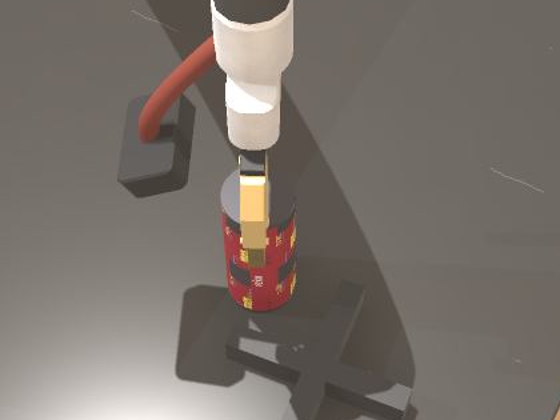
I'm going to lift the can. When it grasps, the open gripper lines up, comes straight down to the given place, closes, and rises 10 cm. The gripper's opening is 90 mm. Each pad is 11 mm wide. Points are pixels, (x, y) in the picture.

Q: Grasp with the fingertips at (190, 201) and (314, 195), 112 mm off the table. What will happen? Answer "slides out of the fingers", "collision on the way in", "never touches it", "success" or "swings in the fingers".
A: success
